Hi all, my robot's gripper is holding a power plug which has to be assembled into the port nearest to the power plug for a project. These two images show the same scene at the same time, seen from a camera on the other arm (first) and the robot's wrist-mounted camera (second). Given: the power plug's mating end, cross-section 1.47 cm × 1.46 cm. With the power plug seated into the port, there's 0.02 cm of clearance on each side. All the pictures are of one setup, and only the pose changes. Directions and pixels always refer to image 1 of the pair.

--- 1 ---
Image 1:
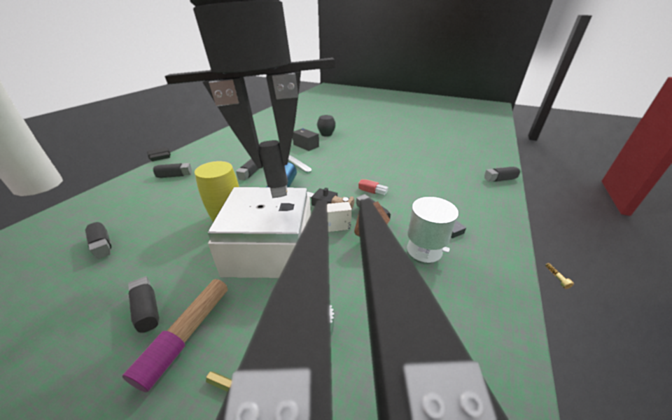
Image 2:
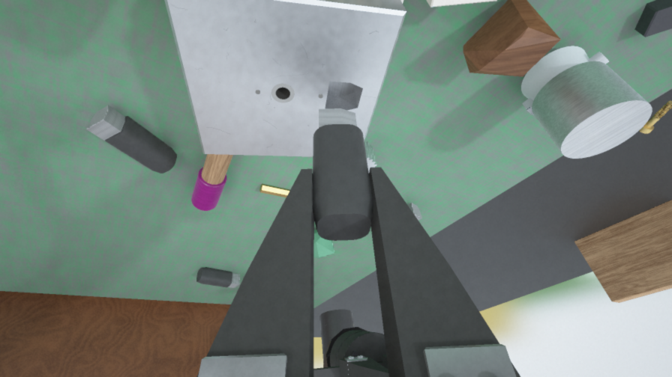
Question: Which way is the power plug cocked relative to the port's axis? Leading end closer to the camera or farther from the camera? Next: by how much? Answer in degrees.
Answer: Closer, 3°

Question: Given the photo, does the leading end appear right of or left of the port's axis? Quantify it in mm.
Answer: Left, 4.9 mm

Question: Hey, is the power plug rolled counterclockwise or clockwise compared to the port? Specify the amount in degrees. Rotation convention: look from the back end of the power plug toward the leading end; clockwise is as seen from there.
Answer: Counterclockwise, 9°

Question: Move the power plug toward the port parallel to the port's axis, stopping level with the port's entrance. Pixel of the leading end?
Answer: (281, 207)

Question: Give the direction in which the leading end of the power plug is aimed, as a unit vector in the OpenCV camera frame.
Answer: [0.07, 0.82, 0.57]

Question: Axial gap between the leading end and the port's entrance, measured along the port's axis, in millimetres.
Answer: 15.9 mm

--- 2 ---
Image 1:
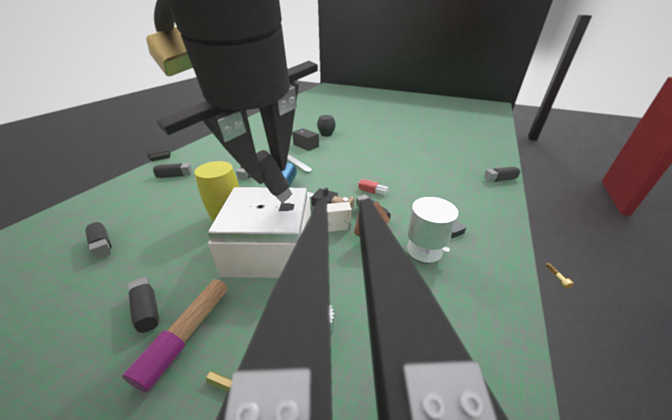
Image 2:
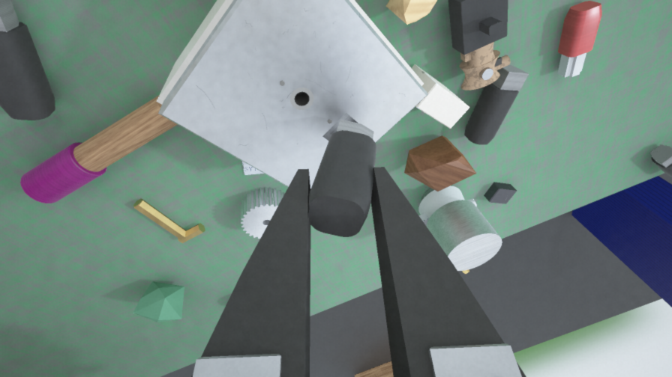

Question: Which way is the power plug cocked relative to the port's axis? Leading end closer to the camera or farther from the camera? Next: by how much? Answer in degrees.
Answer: Farther, 8°

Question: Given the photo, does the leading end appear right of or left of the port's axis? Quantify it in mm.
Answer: Left, 0.7 mm

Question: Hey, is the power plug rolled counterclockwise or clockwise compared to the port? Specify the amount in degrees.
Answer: Counterclockwise, 37°

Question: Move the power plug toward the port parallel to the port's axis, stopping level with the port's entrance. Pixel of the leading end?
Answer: (285, 204)

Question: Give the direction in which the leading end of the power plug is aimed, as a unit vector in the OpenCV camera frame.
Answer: [0.30, 0.62, 0.72]

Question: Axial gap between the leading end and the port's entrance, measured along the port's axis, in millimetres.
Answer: 10.4 mm
